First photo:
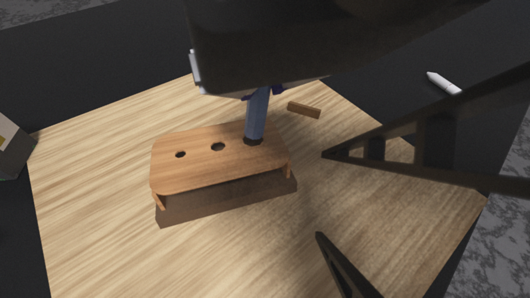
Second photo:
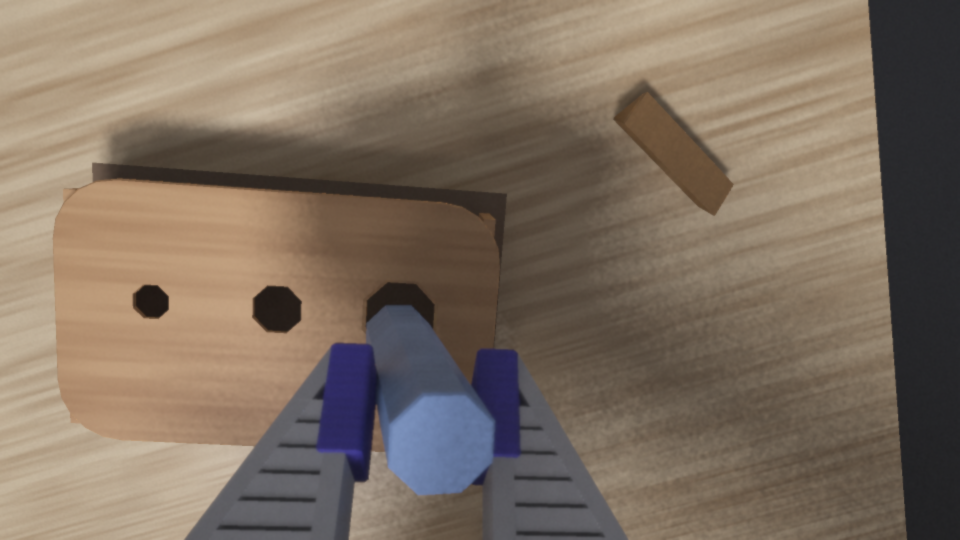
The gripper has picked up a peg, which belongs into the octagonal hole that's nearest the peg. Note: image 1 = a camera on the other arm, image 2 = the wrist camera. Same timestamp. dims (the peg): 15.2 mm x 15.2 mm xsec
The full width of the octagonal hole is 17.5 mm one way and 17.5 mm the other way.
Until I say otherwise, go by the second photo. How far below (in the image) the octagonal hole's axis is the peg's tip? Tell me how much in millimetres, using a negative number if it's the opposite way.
2.9
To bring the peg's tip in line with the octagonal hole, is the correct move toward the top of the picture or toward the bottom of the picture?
up
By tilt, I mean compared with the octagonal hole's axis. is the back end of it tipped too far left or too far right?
right
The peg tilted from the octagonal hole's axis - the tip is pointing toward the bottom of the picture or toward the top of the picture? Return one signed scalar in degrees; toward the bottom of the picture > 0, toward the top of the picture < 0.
2
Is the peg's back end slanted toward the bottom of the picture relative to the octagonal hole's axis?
no
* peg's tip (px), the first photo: (253, 134)
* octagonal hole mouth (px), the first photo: (253, 138)
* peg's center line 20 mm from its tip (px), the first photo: (256, 113)
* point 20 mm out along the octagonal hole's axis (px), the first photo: (251, 120)
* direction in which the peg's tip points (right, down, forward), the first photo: [-0.14, 0.77, 0.63]
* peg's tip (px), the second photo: (397, 335)
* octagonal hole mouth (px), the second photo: (399, 316)
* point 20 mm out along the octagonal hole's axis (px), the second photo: (393, 338)
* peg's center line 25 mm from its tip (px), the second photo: (409, 364)
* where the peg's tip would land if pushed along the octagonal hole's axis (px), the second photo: (399, 327)
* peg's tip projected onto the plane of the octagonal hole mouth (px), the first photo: (253, 140)
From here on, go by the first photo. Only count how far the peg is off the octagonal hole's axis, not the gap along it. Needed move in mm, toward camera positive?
-2.8 mm
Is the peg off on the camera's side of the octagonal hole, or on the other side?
the camera's side
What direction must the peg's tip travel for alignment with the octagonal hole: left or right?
left
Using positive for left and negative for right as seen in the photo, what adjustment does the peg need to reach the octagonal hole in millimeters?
+0.7 mm
